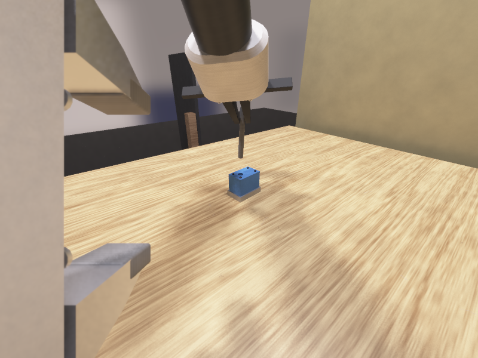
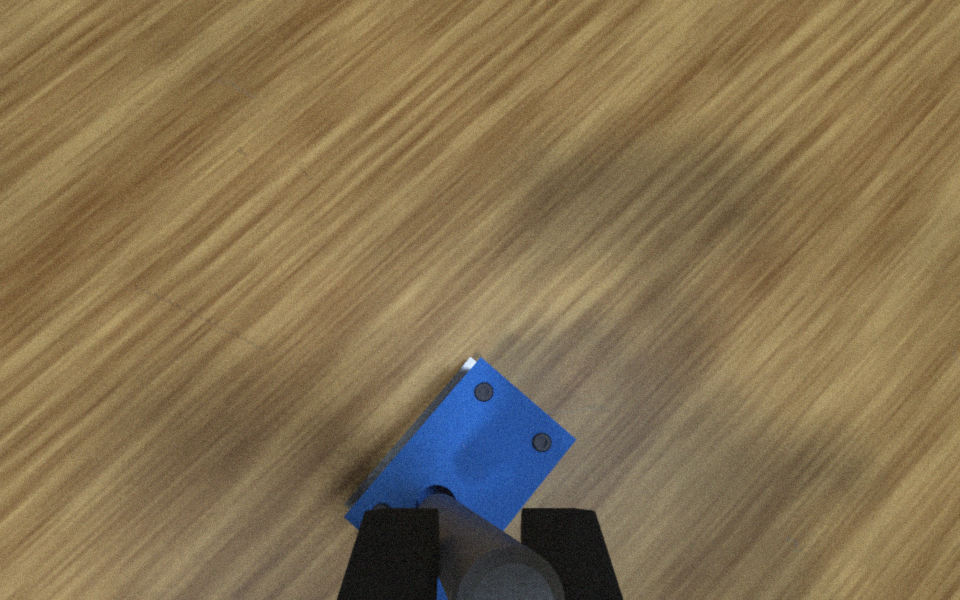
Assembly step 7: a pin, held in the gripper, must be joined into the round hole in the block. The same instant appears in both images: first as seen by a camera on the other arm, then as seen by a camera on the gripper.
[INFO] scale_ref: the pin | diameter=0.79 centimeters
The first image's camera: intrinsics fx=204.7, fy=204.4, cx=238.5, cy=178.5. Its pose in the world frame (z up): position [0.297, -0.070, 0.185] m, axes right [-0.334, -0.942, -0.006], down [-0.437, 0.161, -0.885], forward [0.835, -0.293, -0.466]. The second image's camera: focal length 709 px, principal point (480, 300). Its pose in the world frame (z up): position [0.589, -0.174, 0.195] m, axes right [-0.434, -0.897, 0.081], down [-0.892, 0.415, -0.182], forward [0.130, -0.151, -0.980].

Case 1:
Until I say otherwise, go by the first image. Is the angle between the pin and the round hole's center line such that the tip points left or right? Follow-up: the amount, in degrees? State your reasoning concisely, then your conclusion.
Tip at (240, 157)
50 mm back along its center line: (242, 125)
If it were straight, that would be at (240, 125)
The difference has a component of 1.7 px right
At about 0.7 px/mm, that's 1.7 / 0.7 = 2.4 mm
Its back end leans asin(2.4 / 50) = 3° that way, so its tip points left
Answer: 3° left

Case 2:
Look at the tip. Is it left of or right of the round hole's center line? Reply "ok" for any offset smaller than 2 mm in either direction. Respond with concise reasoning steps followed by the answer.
Tip at (240, 157), round hole at (240, 174)
Gap along the axis ≈ 27.7 mm
Pushed straight in, it lands at (240, 173)
Its miss has a component of 0.0 px left
Scale that way ≈ 0.62 px/mm
Offset = 0.0 / 0.62 = 0.0 mm
Answer: ok

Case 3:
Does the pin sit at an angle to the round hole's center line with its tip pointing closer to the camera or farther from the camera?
closer

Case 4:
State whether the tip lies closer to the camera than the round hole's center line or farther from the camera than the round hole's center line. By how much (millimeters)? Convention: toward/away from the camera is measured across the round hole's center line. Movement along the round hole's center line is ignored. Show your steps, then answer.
Tip at (240, 157), round hole at (240, 174)
Gap along the axis ≈ 27.7 mm
Pushed straight in, it lands at (240, 173)
Its miss has a component of 0.3 px farther from the camera
Scale that way ≈ 0.28 px/mm
Offset = 0.3 / 0.28 = 1.1 mm
Answer: 1.1 mm farther
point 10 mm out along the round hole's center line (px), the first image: (240, 168)
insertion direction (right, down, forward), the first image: [0.01, 0.88, 0.47]
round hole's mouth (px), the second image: (436, 506)
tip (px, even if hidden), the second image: (438, 516)
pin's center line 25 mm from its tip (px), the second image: (451, 531)
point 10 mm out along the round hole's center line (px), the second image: (437, 511)
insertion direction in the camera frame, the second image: [-0.08, 0.18, 0.98]
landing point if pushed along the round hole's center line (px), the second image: (435, 501)
